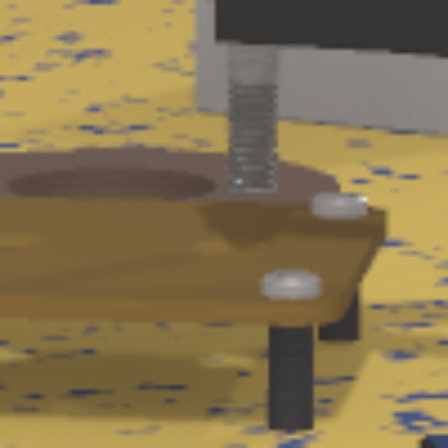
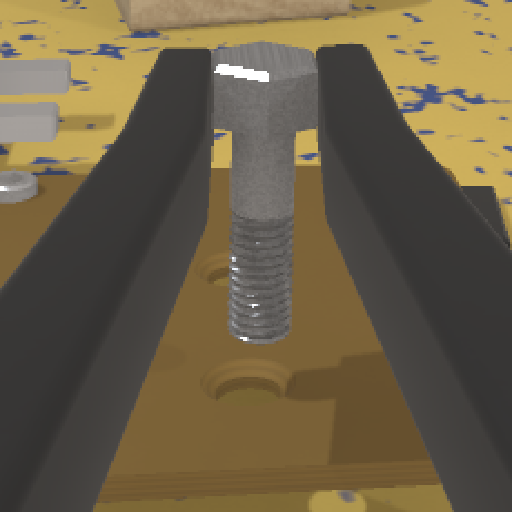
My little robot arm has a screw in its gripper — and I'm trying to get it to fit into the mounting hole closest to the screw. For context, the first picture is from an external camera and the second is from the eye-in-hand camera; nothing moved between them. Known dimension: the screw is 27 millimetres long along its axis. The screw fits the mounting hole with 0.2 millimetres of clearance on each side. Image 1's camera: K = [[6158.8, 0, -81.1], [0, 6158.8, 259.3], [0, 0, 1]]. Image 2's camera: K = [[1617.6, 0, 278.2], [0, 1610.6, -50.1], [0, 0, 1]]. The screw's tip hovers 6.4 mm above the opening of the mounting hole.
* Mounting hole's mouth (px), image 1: x=231, y=246
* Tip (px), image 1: x=251, y=189
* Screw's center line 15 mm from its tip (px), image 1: x=253, y=56
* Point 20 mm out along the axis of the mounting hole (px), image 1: x=232, y=70
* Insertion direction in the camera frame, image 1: [0.01, 0.98, 0.18]
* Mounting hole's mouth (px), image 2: x=248, y=381
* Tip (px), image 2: x=259, y=330
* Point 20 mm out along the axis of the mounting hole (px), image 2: x=244, y=185
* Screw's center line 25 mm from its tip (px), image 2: x=264, y=76
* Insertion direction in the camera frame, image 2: [0.01, 0.97, 0.24]
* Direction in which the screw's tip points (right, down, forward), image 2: [-0.02, 0.97, 0.24]
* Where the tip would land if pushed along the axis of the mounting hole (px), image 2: x=260, y=392
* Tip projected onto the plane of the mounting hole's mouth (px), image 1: x=251, y=245

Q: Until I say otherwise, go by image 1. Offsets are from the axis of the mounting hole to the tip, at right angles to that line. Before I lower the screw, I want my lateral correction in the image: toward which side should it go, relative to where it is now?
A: The left.

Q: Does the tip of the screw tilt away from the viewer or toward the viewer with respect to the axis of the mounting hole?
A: Toward

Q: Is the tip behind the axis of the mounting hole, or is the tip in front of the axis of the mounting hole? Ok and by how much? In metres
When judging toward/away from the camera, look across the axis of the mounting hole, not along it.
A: Behind, 0.0008 m
